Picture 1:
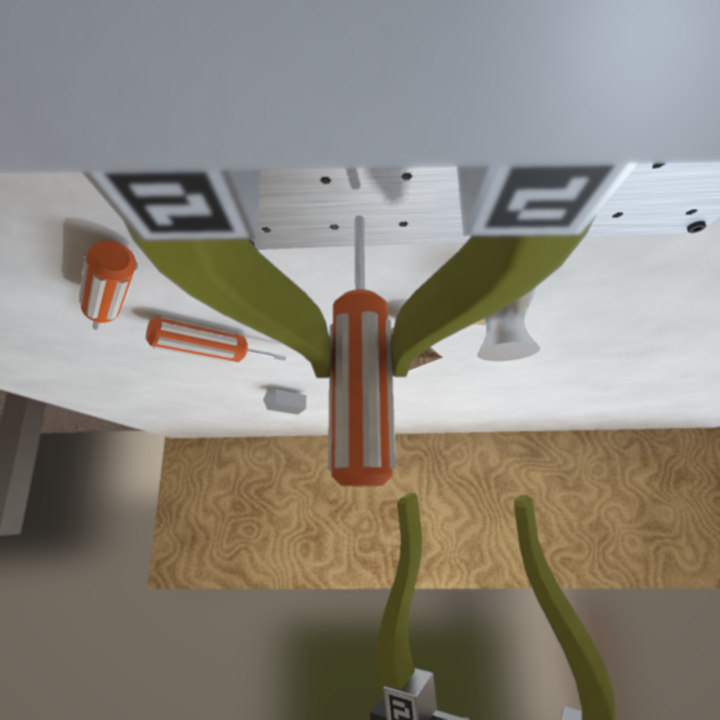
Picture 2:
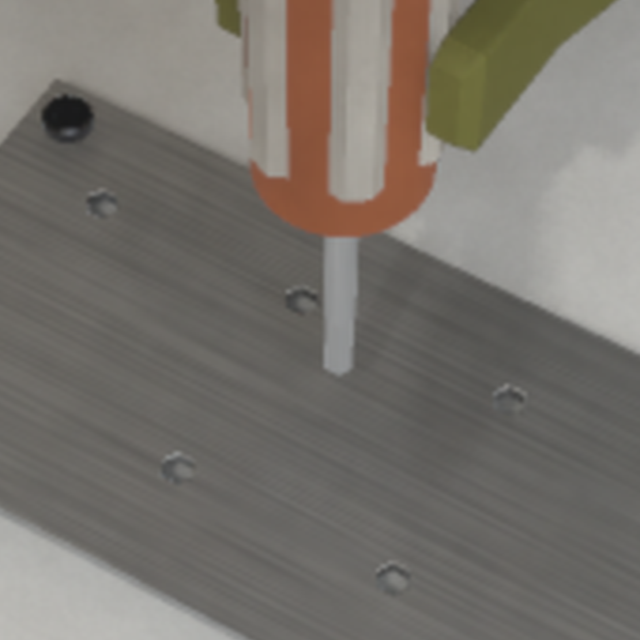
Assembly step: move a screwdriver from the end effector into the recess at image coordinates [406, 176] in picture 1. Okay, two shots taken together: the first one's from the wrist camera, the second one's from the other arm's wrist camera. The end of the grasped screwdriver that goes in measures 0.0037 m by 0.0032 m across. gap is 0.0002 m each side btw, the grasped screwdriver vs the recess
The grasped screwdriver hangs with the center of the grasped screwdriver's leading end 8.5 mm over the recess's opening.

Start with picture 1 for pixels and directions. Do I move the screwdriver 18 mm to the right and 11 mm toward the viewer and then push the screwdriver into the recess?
Yes. It's already straight, so go ahead.
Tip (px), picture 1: (359, 217)
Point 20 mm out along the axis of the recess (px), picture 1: (409, 225)
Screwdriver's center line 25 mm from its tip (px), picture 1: (359, 277)
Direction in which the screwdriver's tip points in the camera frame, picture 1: [-0.01, -0.95, 0.30]
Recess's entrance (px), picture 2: (509, 400)
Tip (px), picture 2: (338, 363)
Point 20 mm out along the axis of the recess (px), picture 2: (522, 302)
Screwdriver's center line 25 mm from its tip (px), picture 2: (341, 229)
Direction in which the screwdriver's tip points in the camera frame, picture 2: [-0.03, 0.51, 0.86]
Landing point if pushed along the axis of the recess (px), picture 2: (337, 403)
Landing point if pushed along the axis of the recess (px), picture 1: (359, 198)
